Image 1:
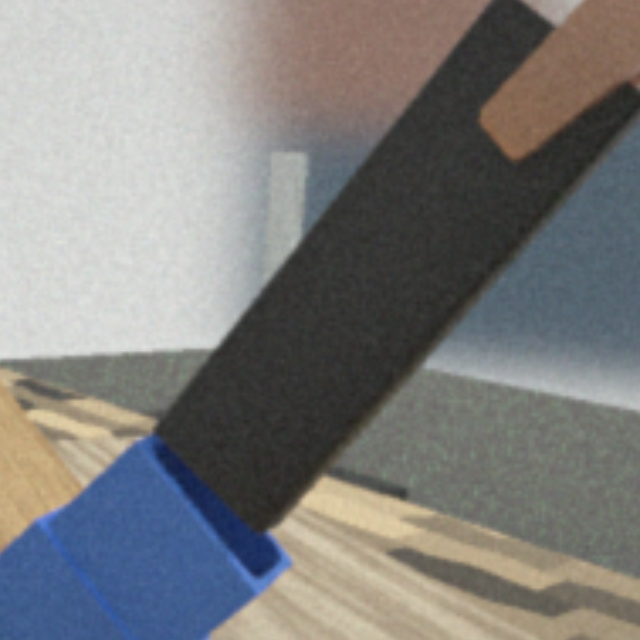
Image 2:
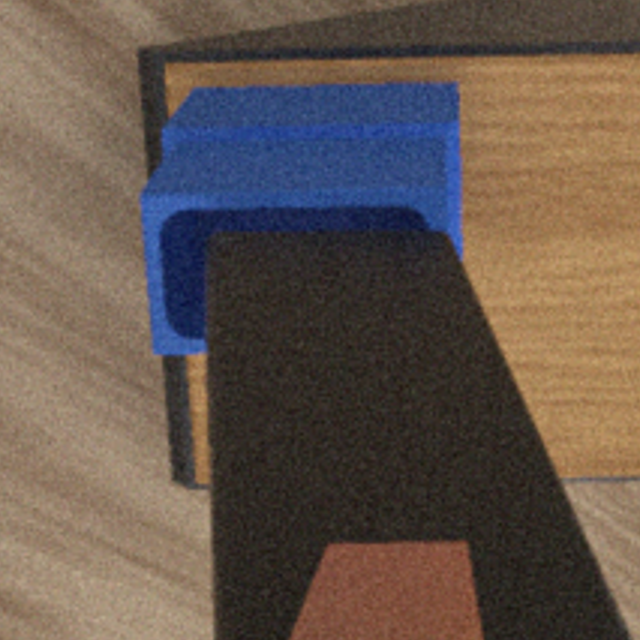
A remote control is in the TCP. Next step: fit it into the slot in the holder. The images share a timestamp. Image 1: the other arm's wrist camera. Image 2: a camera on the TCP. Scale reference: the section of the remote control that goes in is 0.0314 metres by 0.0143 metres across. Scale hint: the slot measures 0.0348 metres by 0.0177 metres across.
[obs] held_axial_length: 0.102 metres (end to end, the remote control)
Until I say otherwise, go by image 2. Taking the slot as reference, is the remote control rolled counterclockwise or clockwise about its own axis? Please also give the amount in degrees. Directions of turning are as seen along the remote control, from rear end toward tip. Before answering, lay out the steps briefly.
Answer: Across its tip, its midline runs from [204, 285] to [451, 282]
Matched to the slot, that would run from [204, 292] to [451, 274]
So it's rolled about 4° clockwise
Answer: clockwise, 4°

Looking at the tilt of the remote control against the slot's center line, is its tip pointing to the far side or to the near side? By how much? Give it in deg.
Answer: near side, 1°

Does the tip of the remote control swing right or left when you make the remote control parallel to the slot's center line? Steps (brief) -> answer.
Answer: Tip at [329, 283]
50 mm back along its center line: [371, 470]
If it were straight, that would be at [292, 444]
The difference has a component of 84.1 px right
At about 10.26 px/mm, that's 84.1 / 10.26 = 8.2 mm
Its rear end leans asin(8.2 / 50) = 9° that way, so its tip points left
Answer: right

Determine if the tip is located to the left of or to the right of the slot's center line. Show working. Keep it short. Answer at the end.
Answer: Tip at [329, 283], slot at [296, 273]
Gap along the axis ≈ 3.5 mm
Pushed straight in, it lands at [331, 275]
Its miss has a component of 34.1 px right
Scale that way ≈ 7.77 px/mm
Offset = 34.1 / 7.77 = 4.4 mm
Answer: right

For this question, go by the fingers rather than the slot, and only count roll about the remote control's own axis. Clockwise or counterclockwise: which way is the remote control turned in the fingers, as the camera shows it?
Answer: clockwise

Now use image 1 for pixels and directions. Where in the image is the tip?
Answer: [216, 476]

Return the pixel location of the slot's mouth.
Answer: [218, 503]

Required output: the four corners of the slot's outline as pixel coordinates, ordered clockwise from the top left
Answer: [147, 446], [183, 430], [285, 557], [256, 583]

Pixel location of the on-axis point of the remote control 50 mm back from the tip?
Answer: [376, 287]

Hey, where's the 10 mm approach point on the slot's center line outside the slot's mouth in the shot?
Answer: [251, 475]

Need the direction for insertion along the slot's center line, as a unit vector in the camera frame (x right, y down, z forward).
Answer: [-0.68, 0.60, 0.42]

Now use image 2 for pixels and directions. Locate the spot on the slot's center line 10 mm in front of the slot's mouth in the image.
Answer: [288, 298]

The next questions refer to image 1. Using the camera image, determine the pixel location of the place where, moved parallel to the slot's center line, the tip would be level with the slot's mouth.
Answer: [205, 486]
